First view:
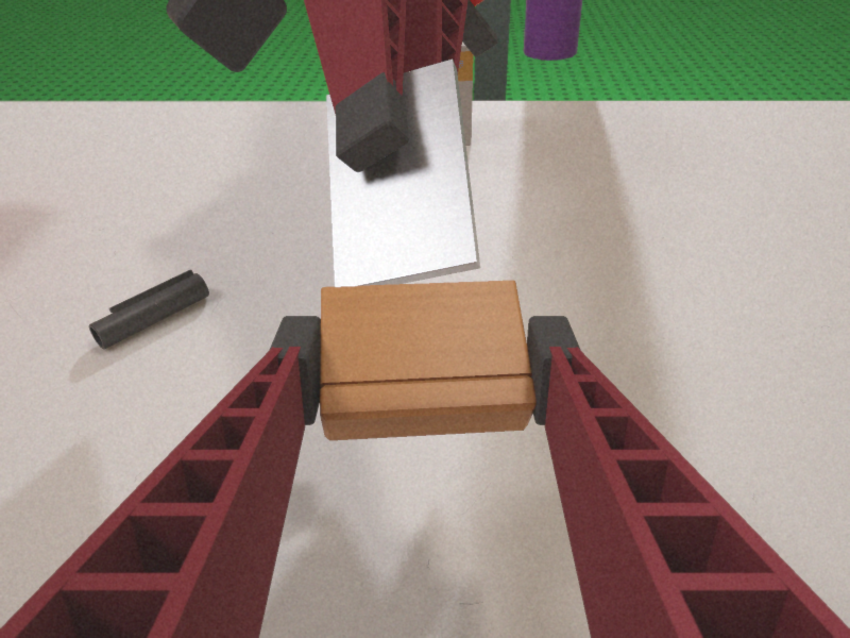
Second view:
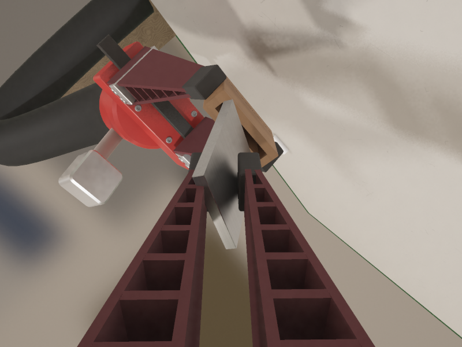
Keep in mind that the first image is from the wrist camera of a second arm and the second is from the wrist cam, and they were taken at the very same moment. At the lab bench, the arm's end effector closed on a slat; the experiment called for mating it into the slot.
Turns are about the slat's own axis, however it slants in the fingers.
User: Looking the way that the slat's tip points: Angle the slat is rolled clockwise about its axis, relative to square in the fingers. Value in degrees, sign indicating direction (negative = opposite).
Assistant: -19

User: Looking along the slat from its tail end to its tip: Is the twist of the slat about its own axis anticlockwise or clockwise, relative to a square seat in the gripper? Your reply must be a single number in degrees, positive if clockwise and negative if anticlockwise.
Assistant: -19

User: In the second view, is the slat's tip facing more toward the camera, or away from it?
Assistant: away
